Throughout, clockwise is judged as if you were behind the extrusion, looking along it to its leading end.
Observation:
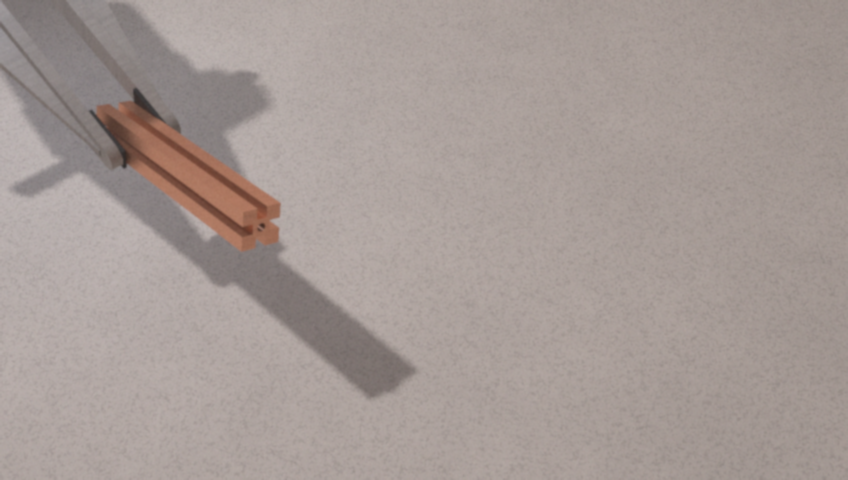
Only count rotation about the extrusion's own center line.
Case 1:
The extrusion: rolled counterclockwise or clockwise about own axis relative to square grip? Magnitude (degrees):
19° counterclockwise
